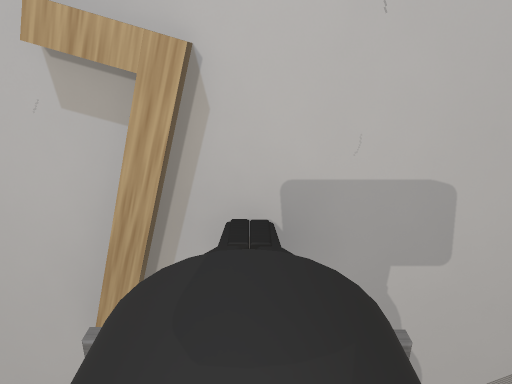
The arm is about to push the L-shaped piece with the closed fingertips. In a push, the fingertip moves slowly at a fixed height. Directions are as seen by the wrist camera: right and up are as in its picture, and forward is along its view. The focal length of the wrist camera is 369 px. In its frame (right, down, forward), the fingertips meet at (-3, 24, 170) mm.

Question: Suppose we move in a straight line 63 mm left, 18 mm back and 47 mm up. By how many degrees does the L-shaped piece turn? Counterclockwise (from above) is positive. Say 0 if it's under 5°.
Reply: 15
